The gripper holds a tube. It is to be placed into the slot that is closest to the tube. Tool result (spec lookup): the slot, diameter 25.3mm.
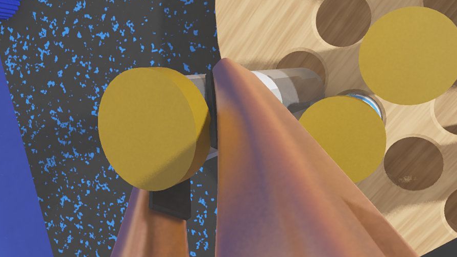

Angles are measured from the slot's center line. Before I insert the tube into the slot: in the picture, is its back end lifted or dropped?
Dropped
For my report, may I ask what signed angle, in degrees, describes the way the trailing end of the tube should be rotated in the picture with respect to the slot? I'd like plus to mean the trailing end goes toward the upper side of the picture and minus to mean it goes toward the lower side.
+2°
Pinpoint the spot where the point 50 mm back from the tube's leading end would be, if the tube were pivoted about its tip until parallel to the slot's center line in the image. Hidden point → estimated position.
[274, 99]
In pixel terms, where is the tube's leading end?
[301, 92]
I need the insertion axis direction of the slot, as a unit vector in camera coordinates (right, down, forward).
[0.35, -0.13, 0.93]
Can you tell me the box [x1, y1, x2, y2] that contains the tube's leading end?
[280, 70, 323, 114]
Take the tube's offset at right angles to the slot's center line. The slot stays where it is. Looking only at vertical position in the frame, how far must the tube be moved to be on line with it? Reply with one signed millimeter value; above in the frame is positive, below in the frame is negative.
+7.5 mm
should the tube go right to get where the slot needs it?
no
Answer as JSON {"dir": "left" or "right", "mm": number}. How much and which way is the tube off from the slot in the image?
{"dir": "right", "mm": 1.5}
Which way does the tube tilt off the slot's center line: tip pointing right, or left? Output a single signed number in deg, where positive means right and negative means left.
7
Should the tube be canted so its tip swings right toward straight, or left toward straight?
Left
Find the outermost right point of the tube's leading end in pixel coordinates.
[323, 93]
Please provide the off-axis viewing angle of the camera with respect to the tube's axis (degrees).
19 degrees
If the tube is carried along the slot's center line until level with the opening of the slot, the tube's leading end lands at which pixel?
[301, 92]
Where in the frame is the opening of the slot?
[299, 77]
